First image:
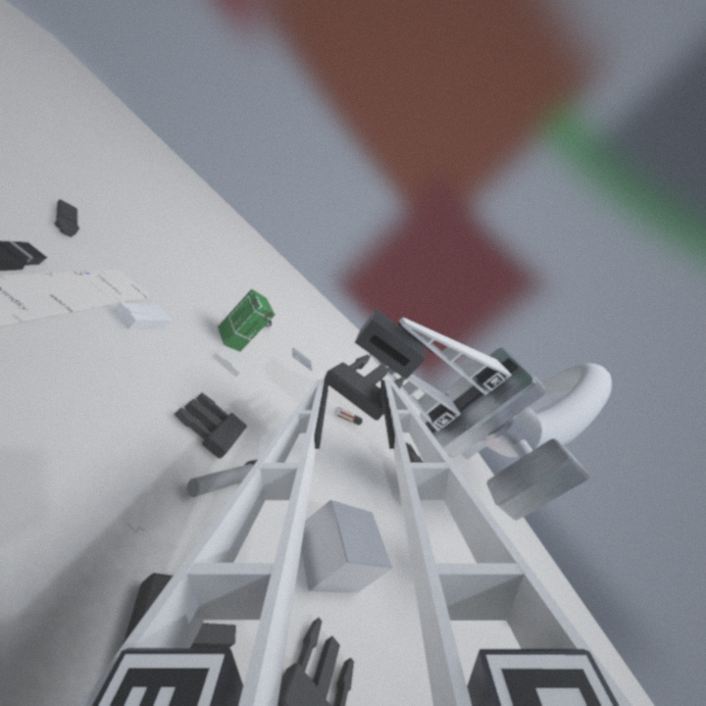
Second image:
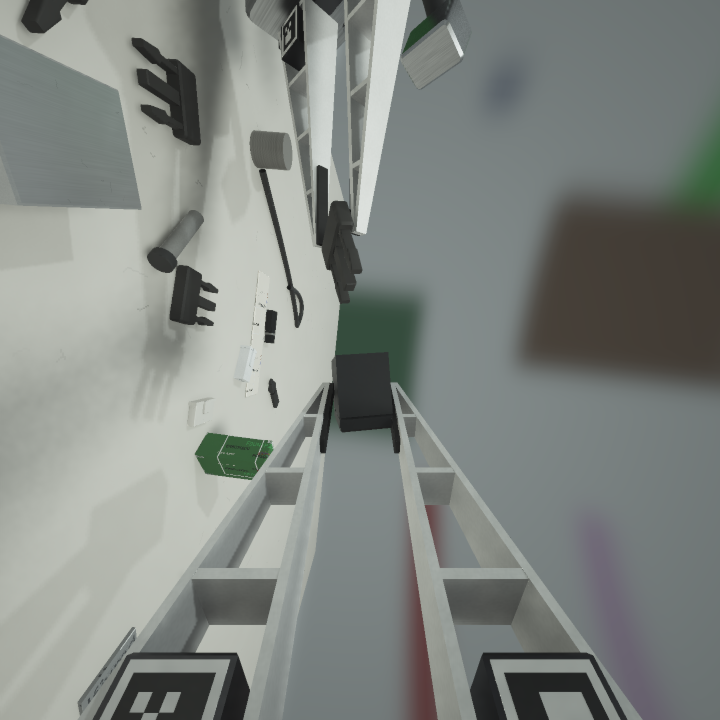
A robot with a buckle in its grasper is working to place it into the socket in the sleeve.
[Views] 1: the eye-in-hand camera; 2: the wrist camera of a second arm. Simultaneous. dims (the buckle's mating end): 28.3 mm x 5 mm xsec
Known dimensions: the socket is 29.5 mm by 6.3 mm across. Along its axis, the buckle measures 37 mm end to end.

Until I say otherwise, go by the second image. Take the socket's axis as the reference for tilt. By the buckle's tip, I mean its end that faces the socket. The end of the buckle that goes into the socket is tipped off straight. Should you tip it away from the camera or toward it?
away
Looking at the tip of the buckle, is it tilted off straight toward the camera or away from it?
Toward
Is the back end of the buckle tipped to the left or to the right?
left
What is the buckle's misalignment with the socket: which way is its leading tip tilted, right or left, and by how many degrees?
Right, 10 degrees
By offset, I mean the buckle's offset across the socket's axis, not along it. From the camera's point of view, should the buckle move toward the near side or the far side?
Toward the near side.
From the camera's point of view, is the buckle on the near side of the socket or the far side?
The far side.
